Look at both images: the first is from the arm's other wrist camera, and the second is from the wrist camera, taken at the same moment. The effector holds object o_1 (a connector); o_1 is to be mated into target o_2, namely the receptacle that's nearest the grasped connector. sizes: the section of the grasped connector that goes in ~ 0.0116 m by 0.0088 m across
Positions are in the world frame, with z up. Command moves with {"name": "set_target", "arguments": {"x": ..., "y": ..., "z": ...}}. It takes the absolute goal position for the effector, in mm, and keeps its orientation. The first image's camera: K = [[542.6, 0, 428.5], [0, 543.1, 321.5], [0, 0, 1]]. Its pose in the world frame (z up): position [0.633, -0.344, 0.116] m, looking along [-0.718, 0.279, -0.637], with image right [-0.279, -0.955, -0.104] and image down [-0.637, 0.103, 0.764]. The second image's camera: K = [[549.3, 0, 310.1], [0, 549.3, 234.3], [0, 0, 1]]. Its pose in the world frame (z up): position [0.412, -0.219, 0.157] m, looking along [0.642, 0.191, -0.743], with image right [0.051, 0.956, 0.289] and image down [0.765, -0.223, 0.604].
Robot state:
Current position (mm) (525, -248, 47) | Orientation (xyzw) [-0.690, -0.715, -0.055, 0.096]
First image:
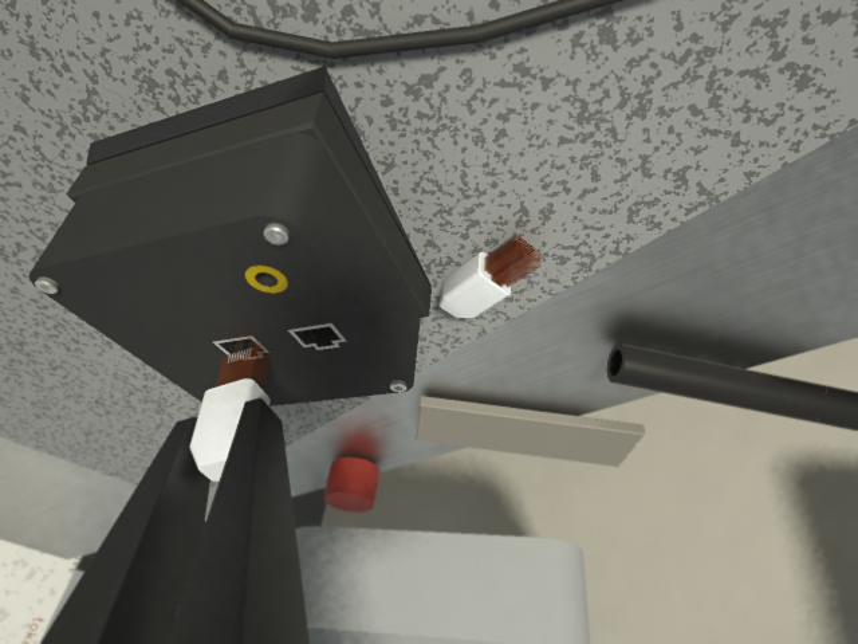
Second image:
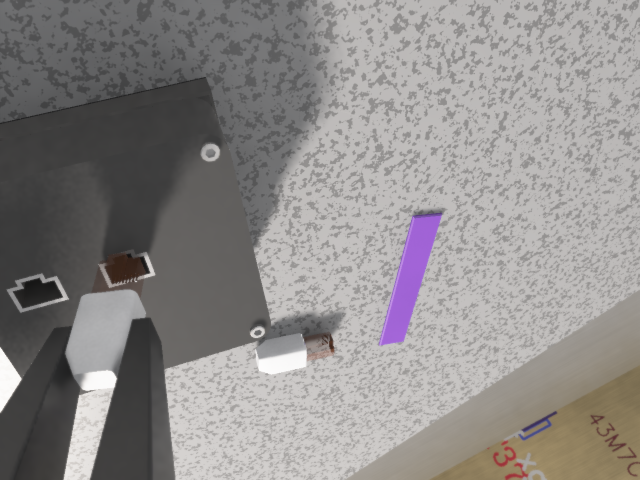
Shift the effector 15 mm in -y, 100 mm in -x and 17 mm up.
{"name": "set_target", "arguments": {"x": 425, "y": -263, "z": 64}}
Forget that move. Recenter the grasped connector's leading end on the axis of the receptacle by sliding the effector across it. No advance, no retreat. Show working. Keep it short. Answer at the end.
Now at (525, -248, 47)
Move by (3, 1, 0)
x: 525 + 3 = 528
y: -248 + 1 = -247
z: 47 + 0 = 47
=> {"name": "set_target", "arguments": {"x": 528, "y": -247, "z": 47}}
